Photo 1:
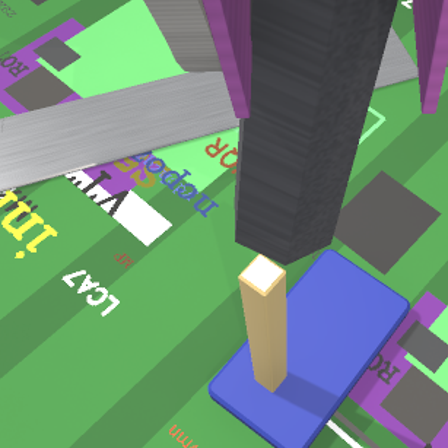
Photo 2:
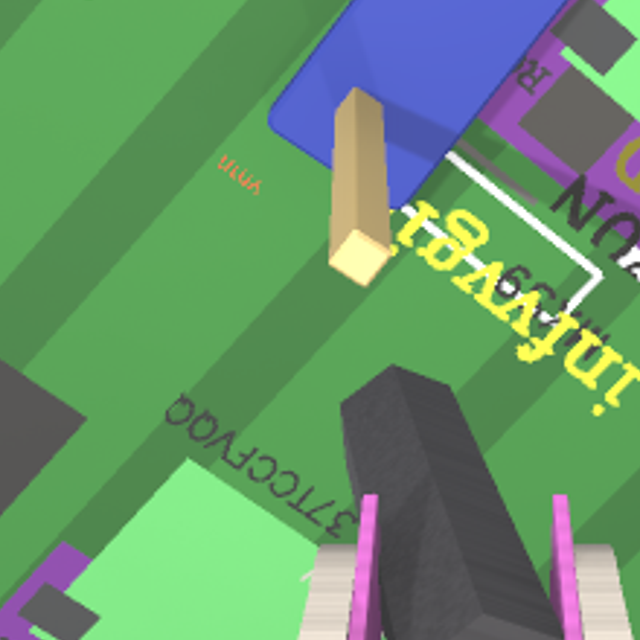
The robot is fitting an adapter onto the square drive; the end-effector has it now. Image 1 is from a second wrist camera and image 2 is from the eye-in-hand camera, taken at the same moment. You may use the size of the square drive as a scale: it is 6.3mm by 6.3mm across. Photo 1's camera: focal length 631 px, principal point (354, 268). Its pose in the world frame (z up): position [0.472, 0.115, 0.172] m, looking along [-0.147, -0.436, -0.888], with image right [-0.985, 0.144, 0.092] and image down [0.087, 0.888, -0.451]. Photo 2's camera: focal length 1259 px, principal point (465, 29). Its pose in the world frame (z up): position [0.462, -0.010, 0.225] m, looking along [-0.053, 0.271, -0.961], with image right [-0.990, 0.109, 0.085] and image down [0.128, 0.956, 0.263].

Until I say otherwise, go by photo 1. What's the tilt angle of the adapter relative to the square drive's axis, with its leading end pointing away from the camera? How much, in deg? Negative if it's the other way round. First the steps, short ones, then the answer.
Leading end at (282, 223)
30 mm back along its center line: (314, 29)
If it were straight, that would be at (279, 57)
The difference has a component of 31.9 px away from the camera
At about 7.73 px/mm, that's 31.9 / 7.73 = 4.1 mm
Its tail end leans asin(4.1 / 30) = 8° that way, so its leading end points toward the camera
=> -8
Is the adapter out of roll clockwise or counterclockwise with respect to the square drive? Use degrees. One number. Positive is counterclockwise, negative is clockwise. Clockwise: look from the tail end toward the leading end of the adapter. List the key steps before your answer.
Across its leading end, its midline runs from (237, 202) to (327, 244)
Matched to the square drive, that would run from (242, 196) to (322, 250)
So it's rolled about 11° counterclockwise
=> +11
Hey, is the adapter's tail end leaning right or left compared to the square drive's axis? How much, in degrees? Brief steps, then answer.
Leading end at (282, 223)
30 mm back along its center line: (314, 29)
If it were straight, that would be at (279, 57)
The difference has a component of 37.9 px right
At about 10.52 px/mm, that's 37.9 / 10.52 = 3.6 mm
Its tail end leans asin(3.6 / 30) = 7° that way, so its leading end points left
=> 7 deg right
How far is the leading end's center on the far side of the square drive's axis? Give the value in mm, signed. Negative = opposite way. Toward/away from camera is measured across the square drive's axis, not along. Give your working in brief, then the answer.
Photo 1: leading end at (282, 223), square drive at (262, 273)
Photo 2: leading end at (397, 423), square drive at (360, 260)
Let g be the gap along the axis, d the offset away from photo 1's camera, and s the offset to the right in photo 1
s ≈ 3.4 mm
In photo 1 it looks 6.5 mm out along the axis: 0.45 g + 0.89 d - 0.03 s = 6.5
In photo 2 it looks 18.4 mm out along the axis: 0.43 g - 0.9 d - 0.07 s = 18.4
Solving: g = 28.6 mm, d = -7.0 mm
=> -7.0
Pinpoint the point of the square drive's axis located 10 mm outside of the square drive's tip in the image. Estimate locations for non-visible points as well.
(260, 246)
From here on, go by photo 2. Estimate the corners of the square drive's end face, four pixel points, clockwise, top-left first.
(356, 234), (388, 256), (364, 285), (332, 264)
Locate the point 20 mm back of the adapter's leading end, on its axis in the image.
(426, 509)
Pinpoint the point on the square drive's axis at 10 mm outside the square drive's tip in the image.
(360, 295)
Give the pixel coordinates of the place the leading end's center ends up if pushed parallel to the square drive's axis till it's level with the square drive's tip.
(390, 304)
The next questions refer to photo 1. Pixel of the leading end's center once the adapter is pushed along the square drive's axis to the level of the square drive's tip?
(283, 307)
